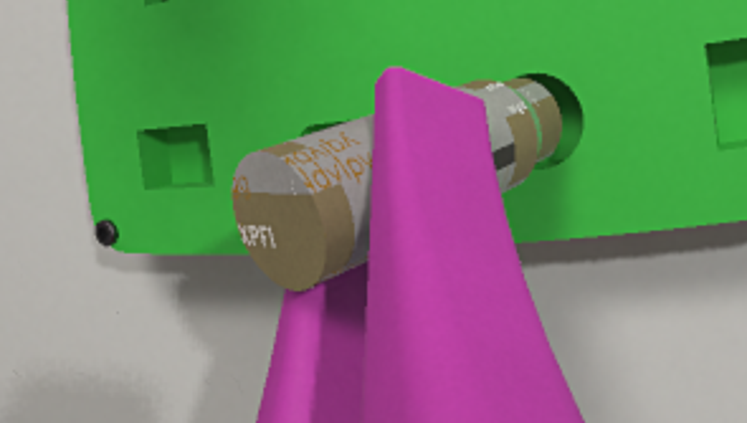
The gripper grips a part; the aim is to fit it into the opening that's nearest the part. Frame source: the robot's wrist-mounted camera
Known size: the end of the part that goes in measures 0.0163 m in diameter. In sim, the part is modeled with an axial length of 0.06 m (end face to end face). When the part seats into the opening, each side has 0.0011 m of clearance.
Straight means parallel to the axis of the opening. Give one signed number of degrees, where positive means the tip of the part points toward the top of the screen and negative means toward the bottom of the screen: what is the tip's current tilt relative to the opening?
9.7

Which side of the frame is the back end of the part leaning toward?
Left

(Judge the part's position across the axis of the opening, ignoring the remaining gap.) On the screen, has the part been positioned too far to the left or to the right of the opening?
It has been positioned too far to the left.

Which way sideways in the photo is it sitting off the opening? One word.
left
